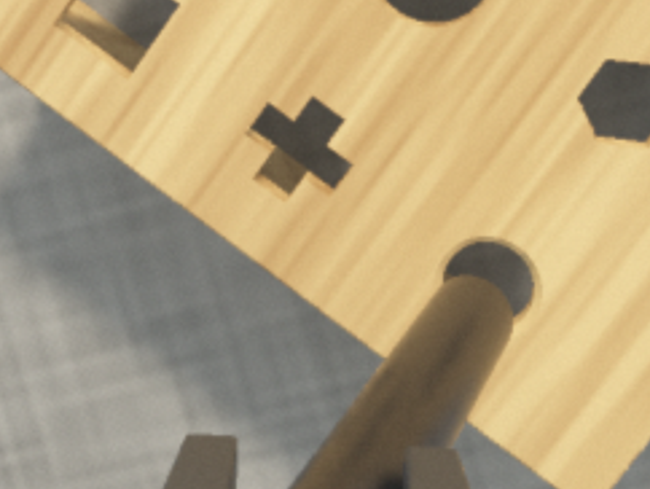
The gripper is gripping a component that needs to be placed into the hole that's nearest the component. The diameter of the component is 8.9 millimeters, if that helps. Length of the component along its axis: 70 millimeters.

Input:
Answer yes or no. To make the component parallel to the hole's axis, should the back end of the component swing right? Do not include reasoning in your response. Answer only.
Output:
yes
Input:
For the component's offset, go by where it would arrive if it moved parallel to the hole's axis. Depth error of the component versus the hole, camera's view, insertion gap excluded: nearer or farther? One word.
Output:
nearer
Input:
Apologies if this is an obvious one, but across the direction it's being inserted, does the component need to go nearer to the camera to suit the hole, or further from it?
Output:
further
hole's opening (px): (487, 289)
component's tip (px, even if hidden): (472, 315)
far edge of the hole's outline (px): (485, 334)
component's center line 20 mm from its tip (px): (426, 388)
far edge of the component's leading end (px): (471, 347)
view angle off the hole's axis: 19 degrees
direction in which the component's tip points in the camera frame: [0.34, -0.04, 0.94]
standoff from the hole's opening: 16.8 mm
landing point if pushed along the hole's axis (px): (476, 264)
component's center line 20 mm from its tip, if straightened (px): (467, 392)
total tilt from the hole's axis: 11 degrees
